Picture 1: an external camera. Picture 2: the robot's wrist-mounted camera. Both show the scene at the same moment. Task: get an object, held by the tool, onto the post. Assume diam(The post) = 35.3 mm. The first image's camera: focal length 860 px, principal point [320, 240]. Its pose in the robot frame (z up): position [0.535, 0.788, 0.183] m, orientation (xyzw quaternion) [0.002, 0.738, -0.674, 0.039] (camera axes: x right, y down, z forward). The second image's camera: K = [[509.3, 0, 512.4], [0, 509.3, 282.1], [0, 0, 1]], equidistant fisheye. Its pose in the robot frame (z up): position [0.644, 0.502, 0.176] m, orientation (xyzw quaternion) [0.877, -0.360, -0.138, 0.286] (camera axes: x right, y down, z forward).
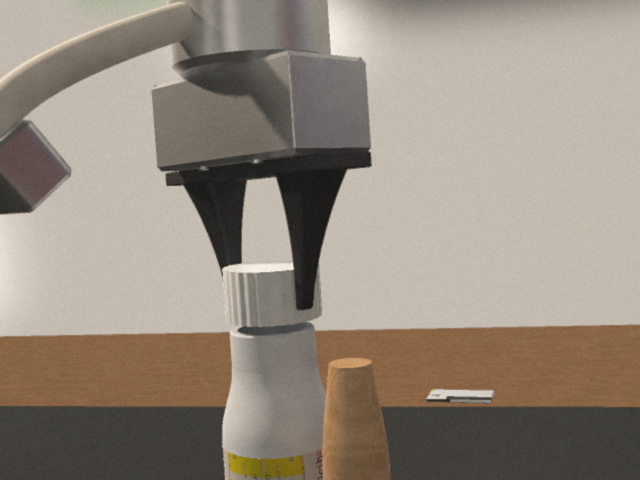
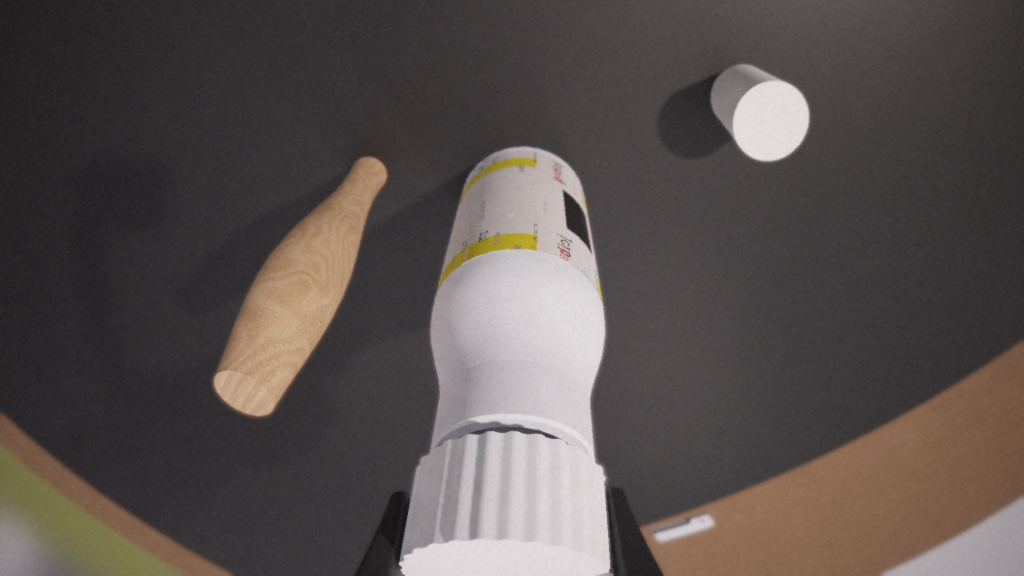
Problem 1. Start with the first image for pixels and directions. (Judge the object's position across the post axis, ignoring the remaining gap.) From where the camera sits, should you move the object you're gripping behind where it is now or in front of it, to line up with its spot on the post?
In front
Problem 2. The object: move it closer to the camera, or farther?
Closer
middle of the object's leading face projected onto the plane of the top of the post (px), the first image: [274, 327]
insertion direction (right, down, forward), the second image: [0.04, -0.60, 0.80]
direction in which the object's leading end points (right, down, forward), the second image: [0.04, -0.60, 0.80]
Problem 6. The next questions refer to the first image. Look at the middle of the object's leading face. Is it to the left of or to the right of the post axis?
right
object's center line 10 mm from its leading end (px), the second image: [508, 528]
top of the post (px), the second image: [511, 466]
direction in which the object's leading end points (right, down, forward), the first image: [0.06, 0.99, 0.09]
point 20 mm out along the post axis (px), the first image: [269, 279]
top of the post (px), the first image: [272, 327]
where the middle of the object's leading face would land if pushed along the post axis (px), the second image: [511, 469]
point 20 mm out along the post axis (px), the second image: [507, 551]
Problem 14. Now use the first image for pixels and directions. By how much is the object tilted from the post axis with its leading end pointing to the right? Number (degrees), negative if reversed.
0
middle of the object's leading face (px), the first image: [274, 317]
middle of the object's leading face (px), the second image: [510, 486]
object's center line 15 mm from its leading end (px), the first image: [271, 281]
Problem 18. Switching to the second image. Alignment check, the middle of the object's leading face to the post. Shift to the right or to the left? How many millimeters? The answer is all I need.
0 mm
